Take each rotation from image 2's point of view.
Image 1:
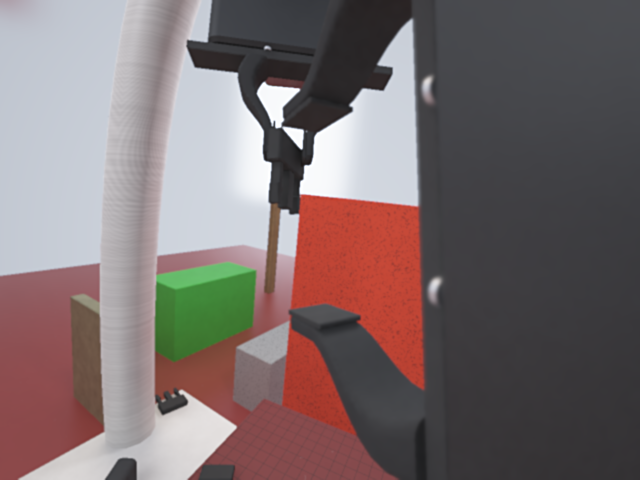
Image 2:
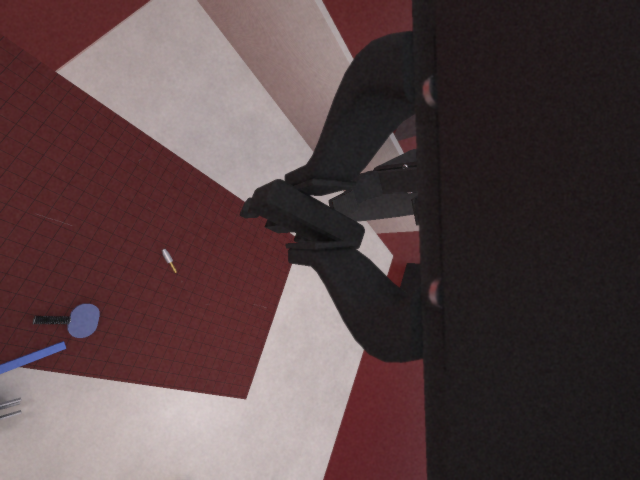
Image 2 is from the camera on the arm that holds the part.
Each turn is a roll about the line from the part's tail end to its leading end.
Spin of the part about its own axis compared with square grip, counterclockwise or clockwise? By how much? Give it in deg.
26° clockwise
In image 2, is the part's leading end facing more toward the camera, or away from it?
Away
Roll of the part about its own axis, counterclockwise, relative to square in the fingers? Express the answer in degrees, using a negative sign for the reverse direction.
-26
